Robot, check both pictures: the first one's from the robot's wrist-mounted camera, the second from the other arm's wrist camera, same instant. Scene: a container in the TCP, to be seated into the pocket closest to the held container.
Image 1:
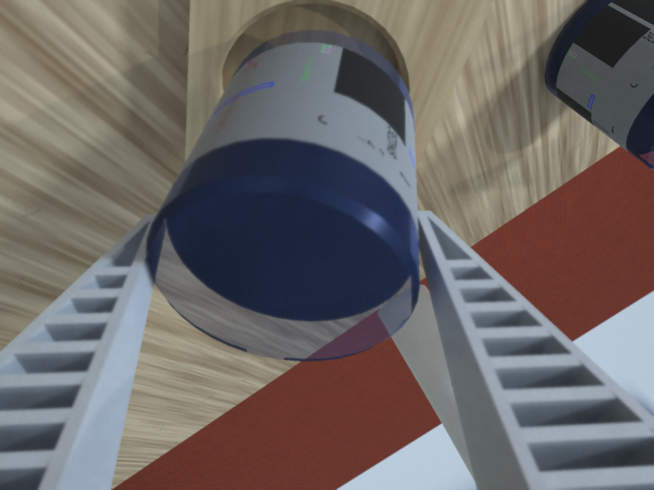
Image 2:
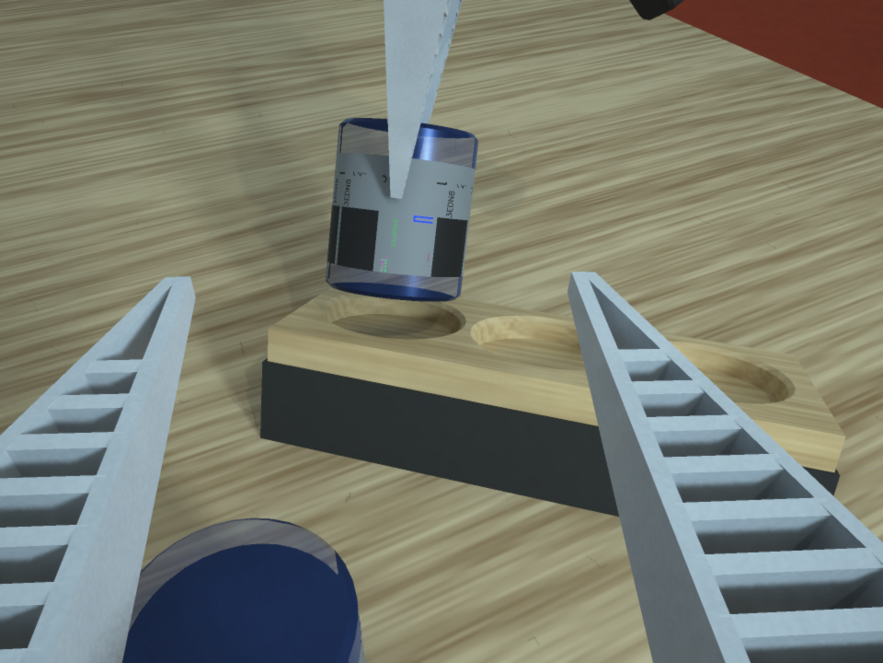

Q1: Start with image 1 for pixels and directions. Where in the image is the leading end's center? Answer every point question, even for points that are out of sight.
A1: (319, 122)

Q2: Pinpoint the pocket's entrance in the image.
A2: (312, 102)

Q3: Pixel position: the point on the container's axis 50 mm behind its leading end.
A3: (295, 226)

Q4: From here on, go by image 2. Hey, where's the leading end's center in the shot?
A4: (393, 291)

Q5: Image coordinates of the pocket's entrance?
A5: (393, 313)

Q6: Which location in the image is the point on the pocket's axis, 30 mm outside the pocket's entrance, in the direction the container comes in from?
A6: (399, 249)

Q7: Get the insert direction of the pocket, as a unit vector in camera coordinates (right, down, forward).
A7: [-0.10, 0.94, 0.32]

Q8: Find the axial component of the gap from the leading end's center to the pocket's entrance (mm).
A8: 11.0 mm

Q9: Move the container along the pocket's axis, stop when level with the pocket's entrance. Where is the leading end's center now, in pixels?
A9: (391, 314)

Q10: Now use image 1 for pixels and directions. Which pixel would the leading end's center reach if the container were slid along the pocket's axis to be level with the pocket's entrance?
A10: (317, 105)

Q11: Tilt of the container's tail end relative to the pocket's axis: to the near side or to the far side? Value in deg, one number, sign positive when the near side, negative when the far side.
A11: 1

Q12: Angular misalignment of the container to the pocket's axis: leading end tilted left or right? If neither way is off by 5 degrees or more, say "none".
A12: right

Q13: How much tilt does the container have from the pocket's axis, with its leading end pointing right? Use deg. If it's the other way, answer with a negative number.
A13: 10

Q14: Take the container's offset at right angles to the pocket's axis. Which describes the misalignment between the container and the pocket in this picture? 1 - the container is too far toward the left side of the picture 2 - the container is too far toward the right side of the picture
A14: 2

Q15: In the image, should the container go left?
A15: Yes

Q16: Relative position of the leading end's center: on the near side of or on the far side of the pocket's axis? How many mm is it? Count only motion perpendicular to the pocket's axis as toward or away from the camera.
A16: far side, 1.3 mm

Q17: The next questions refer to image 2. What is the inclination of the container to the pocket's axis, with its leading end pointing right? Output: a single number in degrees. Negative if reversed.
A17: -1
